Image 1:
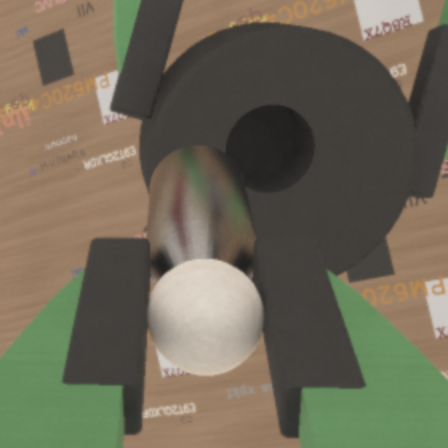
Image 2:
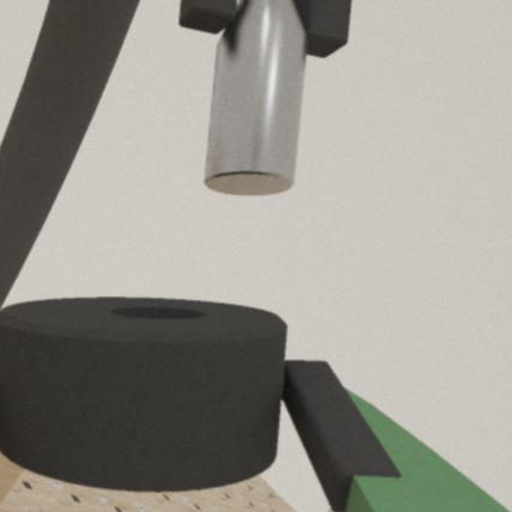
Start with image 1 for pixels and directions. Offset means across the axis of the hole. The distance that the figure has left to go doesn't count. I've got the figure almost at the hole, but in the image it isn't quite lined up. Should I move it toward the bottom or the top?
top
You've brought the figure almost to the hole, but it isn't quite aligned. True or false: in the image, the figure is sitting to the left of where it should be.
True
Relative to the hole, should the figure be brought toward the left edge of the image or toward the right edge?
It should be brought toward the right edge.
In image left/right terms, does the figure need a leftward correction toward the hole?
No
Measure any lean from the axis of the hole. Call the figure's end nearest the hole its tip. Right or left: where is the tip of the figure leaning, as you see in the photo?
right
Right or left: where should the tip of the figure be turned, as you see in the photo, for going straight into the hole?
left
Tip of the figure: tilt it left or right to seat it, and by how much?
Left by 6°
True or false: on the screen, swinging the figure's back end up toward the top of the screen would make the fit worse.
False
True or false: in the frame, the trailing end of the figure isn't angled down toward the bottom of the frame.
False
